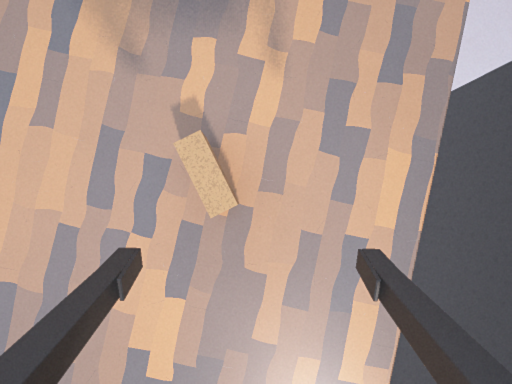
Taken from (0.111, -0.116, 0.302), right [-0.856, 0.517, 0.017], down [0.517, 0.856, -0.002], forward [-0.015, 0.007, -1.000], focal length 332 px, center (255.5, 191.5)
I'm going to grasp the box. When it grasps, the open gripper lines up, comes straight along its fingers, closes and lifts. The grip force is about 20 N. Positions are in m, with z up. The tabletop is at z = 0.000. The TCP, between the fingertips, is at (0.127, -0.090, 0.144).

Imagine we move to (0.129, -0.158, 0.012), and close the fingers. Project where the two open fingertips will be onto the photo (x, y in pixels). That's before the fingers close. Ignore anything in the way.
(149, 161) and (266, 162)

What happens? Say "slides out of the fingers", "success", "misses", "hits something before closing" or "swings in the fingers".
success
